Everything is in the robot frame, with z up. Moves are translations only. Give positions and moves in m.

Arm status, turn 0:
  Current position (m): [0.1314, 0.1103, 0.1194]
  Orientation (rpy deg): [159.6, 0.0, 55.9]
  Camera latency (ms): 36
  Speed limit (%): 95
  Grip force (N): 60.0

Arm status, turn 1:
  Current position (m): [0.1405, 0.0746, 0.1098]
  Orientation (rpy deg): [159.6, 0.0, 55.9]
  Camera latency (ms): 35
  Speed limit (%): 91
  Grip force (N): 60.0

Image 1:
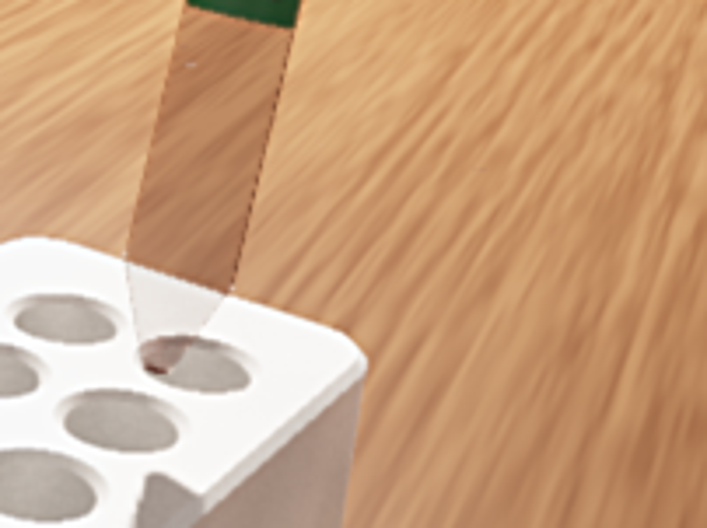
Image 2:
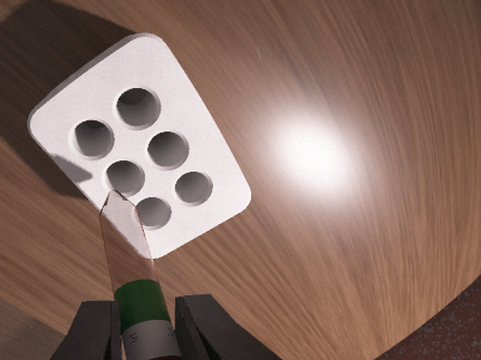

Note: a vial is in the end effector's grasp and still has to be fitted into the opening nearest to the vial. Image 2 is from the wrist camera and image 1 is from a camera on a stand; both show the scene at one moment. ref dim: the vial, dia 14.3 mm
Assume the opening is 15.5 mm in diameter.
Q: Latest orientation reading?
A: [159.6, 0.0, 55.9]

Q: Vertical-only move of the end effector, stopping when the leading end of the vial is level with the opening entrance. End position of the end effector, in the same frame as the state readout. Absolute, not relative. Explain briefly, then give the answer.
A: Now at [0.1405, 0.0746, 0.1098]
Move by [0.0000, 0.0000, -0.0092]
x: 0.1405 + 0.0000 = 0.1405
y: 0.0746 + 0.0000 = 0.0746
z: 0.1098 - 0.0092 = 0.1006
So: [0.1405, 0.0746, 0.1006]
